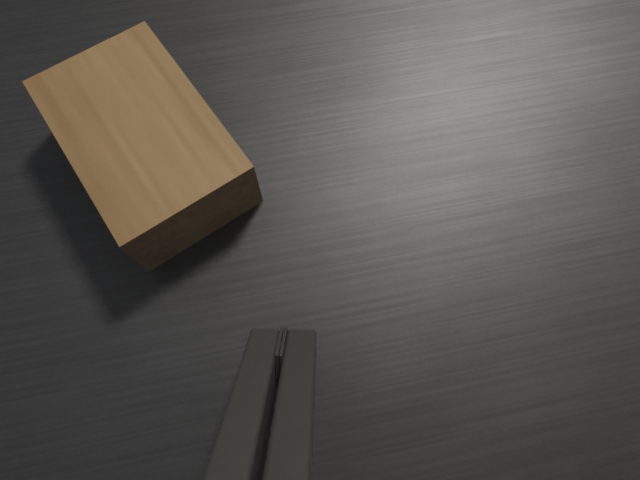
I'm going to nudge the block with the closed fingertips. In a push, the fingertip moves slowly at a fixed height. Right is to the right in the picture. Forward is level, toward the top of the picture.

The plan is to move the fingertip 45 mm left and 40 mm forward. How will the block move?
It slides, and turns clockwise by about 20° (seen from above).

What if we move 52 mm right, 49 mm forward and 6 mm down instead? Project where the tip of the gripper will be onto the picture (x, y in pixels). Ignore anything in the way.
(455, 189)

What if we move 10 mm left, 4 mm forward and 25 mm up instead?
(229, 307)

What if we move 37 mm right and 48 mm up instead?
(488, 300)

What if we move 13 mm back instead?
(282, 397)
